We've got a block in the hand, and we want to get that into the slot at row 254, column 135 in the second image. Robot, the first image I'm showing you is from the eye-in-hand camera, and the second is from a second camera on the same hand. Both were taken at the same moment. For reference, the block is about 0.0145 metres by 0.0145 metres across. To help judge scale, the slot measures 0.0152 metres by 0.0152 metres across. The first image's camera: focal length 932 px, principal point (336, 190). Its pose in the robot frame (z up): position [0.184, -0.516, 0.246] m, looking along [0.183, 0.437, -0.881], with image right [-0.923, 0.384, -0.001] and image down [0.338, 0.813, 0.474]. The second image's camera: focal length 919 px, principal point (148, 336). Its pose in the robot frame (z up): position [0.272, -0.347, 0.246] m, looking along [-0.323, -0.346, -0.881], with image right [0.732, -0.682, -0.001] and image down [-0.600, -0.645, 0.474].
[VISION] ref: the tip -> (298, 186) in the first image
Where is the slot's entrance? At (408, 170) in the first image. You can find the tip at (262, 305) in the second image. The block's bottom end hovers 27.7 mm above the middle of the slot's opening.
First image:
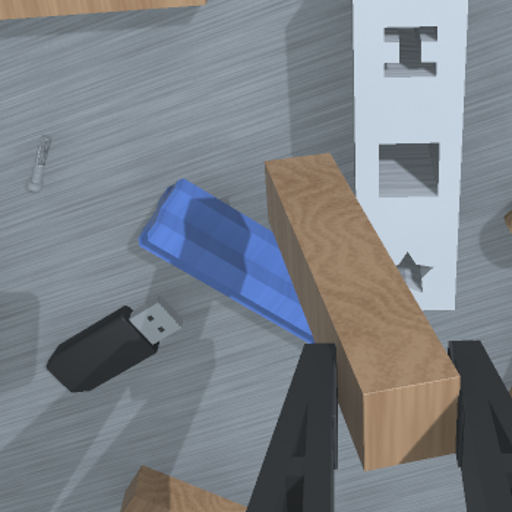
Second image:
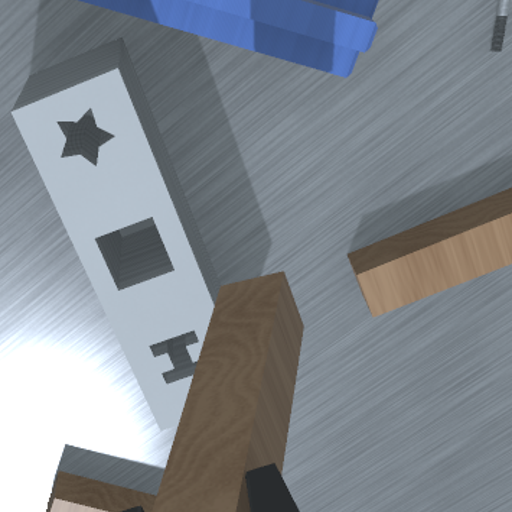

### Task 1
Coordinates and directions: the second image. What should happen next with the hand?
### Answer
Swing the block's back end 13.2° right and 4.8° closer to the camera, pivoting on its tip. Move the block 2.82 cm left and 0.37 cm closer to the camera. Then push it straight in.

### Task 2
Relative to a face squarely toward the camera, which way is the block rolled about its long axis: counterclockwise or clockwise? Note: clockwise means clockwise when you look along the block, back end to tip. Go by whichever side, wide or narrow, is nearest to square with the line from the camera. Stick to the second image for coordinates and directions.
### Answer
counterclockwise
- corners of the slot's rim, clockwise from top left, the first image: (378, 144), (439, 142), (438, 196), (378, 197)
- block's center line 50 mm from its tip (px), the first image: (357, 311)
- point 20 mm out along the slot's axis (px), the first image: (414, 209)
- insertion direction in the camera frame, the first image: [0.00, -0.47, 0.88]
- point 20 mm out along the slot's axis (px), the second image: (133, 289)
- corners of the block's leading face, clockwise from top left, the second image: (220, 285), (284, 270), (304, 326), (242, 339)
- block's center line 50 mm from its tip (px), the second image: (228, 455)
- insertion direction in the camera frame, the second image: [0.00, -0.47, 0.88]
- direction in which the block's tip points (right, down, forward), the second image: [0.22, -0.55, 0.80]
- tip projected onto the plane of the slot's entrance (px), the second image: (250, 255)
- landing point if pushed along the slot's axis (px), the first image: (302, 133)
